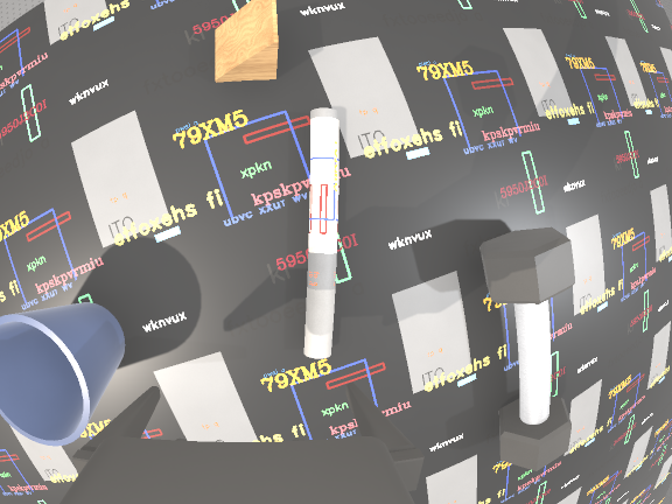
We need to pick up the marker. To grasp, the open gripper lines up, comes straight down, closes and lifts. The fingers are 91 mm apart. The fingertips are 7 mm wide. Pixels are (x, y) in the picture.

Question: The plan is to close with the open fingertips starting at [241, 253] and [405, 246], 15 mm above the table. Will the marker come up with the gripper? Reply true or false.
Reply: false
